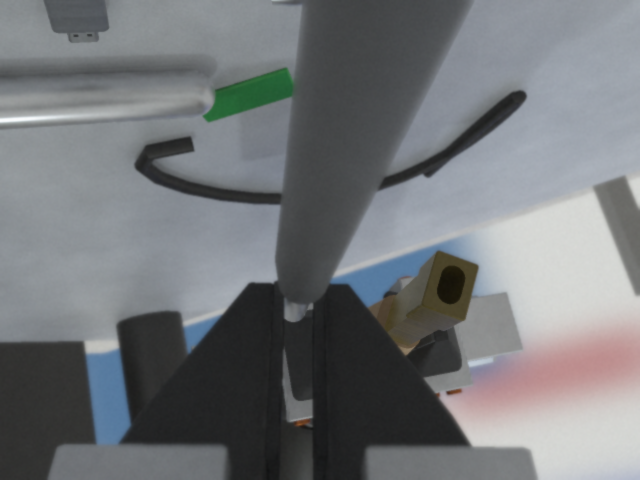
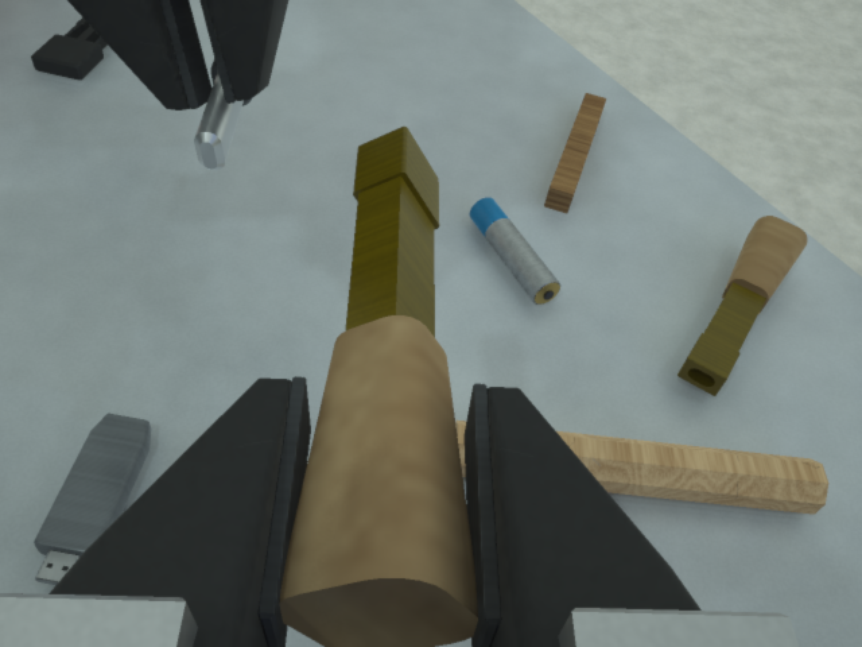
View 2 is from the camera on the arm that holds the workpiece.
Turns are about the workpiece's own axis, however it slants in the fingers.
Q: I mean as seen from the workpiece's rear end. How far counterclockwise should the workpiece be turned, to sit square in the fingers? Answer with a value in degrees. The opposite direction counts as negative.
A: -30

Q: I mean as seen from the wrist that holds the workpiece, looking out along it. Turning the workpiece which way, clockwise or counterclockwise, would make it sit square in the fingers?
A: Clockwise

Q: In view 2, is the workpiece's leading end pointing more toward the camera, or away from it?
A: Away

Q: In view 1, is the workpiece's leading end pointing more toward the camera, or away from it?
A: Toward
